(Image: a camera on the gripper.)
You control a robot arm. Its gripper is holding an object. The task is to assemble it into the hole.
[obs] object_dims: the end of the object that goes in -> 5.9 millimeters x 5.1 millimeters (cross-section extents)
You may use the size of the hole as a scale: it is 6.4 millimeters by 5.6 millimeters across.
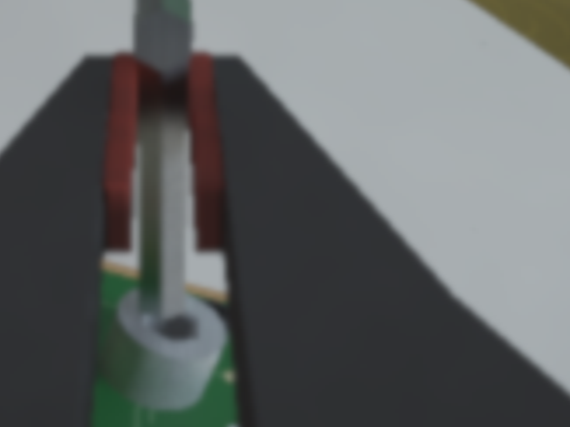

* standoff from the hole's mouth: 1.7 mm
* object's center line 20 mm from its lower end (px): [162, 153]
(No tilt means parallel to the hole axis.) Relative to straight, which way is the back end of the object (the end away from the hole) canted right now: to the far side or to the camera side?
Camera side
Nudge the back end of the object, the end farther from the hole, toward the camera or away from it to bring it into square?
Away from it
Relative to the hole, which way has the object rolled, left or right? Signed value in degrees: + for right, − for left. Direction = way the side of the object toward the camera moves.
2
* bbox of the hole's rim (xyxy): [148, 305, 196, 338]
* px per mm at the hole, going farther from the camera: 5.1
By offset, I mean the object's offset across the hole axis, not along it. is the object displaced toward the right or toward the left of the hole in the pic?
toward the left
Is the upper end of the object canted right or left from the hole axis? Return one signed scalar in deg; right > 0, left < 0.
-17
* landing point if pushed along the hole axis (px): [157, 317]
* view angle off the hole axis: 54 degrees
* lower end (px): [161, 306]
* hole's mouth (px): [172, 321]
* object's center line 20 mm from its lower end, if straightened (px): [218, 160]
